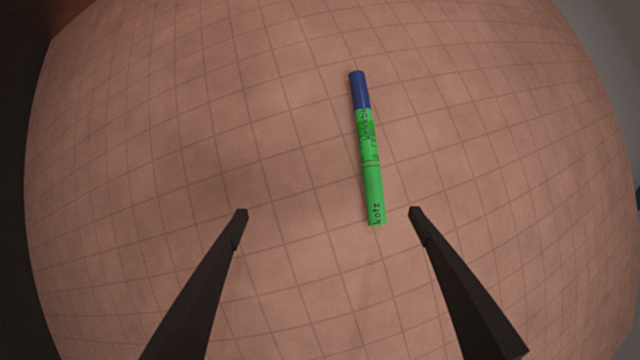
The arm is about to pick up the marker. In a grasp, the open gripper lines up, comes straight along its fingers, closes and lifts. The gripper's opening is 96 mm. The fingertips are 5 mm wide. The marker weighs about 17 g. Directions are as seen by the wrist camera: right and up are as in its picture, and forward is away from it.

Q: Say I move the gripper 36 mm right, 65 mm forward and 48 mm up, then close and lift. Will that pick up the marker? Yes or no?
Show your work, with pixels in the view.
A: Open fingertips: [312, 146] and [420, 147]
Their height above the table: 10 mm
Way in: clear.
The fingers overlap it by 8 mm from their tips.
Width at the pads: 15 mm
Once gripped, the pads press on it about 5° from head-on.
Weight: about 17 g
Center of mass: [367, 143]
The pads can hold that.
Answer: Yes

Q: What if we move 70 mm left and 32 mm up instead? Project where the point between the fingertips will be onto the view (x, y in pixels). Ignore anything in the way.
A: [215, 159]

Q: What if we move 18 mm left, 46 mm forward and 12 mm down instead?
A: [303, 220]

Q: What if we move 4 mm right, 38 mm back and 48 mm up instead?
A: [341, 114]

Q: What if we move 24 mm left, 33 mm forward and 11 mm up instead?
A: [293, 192]

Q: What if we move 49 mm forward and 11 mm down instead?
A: [326, 219]

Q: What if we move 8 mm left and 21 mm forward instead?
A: [315, 209]

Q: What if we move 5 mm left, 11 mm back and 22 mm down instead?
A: [320, 255]
